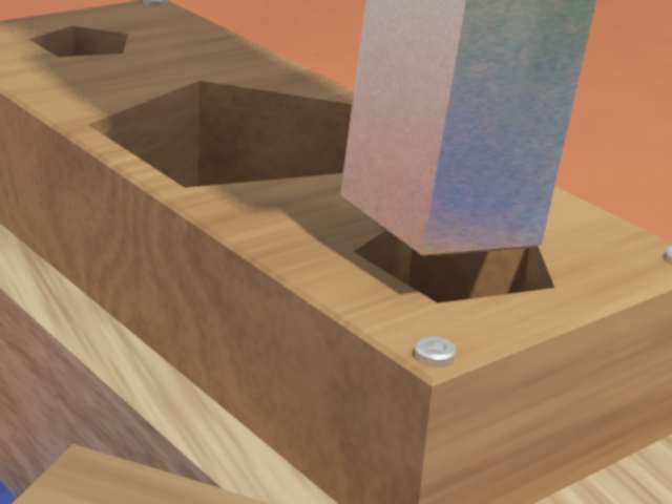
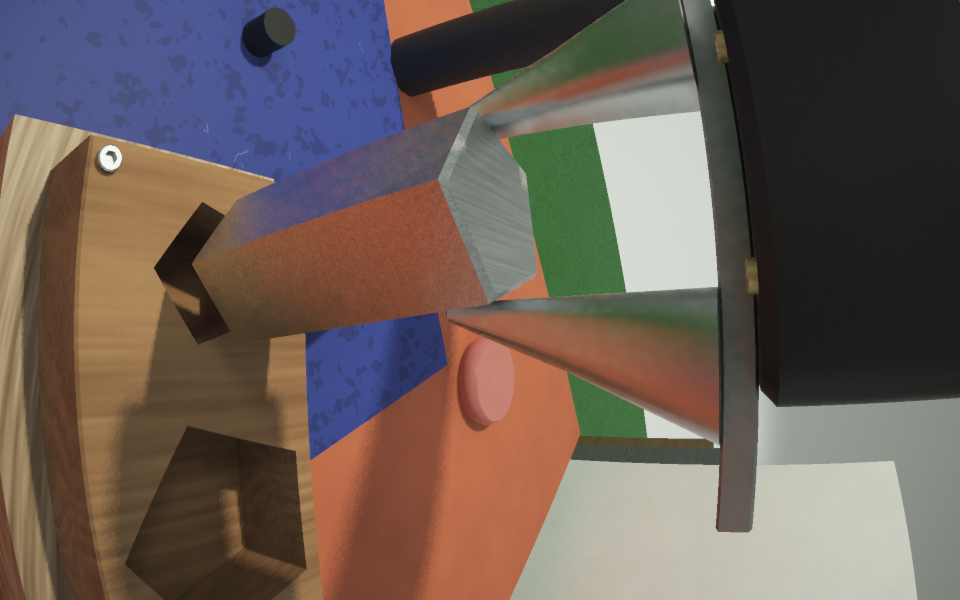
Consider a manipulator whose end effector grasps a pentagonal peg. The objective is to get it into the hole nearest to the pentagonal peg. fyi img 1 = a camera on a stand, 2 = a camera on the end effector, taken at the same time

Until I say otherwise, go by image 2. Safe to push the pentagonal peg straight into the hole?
Not yet. Swing the pentagonal peg's rear end 4.9 deg toward the bottom of the picture, pivoting on its tip. Shift the pentagonal peg 1 mm toward the top of the picture and 4 mm nearer to the camera. Then push it straight in.
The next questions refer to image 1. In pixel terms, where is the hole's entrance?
(458, 255)
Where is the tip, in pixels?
(446, 210)
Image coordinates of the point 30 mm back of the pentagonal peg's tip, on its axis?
(473, 59)
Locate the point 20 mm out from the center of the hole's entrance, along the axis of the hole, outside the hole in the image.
(470, 157)
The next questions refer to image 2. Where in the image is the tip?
(251, 273)
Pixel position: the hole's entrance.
(217, 274)
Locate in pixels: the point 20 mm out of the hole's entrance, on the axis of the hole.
(261, 266)
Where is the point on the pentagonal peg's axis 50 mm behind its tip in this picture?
(401, 230)
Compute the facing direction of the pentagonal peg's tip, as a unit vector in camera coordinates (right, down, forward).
[-0.88, 0.13, 0.46]
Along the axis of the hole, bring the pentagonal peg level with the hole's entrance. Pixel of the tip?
(229, 276)
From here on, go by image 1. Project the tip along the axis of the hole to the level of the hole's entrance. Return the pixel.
(440, 260)
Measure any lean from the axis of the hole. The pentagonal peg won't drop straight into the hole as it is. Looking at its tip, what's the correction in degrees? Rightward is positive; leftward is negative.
+3.5°
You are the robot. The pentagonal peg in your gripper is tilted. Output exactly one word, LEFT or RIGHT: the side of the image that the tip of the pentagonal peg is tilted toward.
LEFT
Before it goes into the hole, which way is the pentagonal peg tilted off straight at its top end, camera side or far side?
Camera side
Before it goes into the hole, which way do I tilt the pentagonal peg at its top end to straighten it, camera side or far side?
Far side
